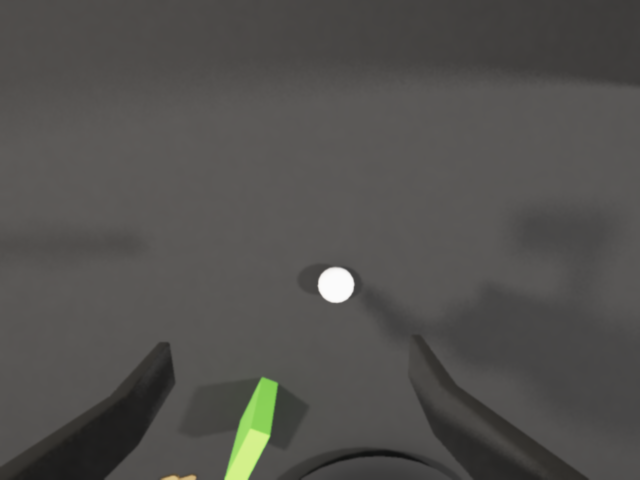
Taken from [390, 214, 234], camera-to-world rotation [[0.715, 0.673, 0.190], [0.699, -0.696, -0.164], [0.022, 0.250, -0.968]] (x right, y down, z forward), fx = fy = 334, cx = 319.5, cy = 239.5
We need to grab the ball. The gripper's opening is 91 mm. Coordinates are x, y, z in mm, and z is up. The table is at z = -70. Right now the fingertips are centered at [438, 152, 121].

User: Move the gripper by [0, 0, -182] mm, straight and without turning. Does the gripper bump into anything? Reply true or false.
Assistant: false

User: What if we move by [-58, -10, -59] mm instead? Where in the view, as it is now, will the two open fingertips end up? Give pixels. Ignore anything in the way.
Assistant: [118, 241] and [291, 237]

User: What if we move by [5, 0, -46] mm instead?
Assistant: [216, 315] and [390, 311]

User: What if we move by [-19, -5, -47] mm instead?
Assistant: [174, 292] and [351, 287]

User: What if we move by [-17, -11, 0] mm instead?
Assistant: [118, 354] and [357, 347]

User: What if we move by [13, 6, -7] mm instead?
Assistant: [214, 363] and [435, 356]

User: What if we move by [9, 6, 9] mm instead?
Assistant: [193, 382] and [443, 374]

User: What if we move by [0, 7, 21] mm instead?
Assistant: [160, 388] and [443, 379]
